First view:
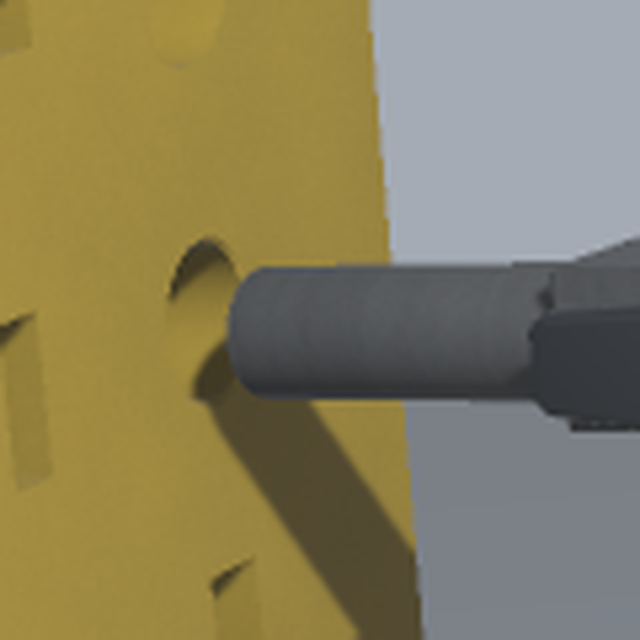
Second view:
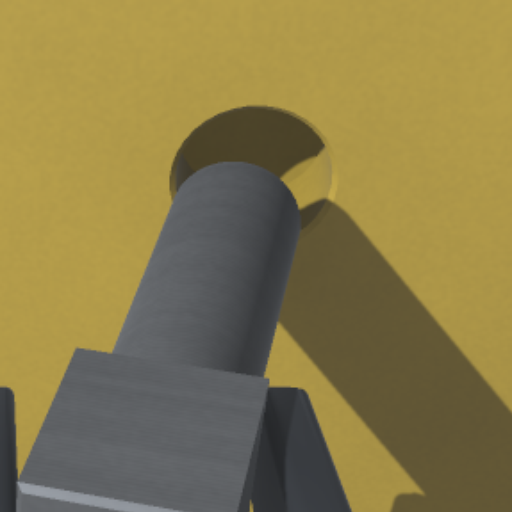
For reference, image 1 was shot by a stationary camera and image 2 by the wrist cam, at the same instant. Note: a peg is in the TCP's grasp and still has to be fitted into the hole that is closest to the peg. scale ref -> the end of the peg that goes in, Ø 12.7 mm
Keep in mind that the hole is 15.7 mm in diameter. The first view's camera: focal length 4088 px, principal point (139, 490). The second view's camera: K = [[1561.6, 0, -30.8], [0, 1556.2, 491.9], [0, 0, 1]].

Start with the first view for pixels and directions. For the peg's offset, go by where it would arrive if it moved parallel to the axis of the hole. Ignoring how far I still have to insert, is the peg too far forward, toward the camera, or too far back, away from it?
It's too far forward.
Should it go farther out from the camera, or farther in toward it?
Farther out from the camera, 2 mm.
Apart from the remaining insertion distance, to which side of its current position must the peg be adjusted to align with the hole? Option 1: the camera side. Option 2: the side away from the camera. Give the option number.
2
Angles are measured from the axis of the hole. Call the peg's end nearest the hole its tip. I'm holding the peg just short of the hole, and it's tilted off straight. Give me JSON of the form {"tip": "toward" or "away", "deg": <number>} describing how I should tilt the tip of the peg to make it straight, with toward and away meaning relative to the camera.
{"tip": "toward", "deg": 9}
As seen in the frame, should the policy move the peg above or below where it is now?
Above
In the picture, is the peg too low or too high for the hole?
It's too low in the picture.
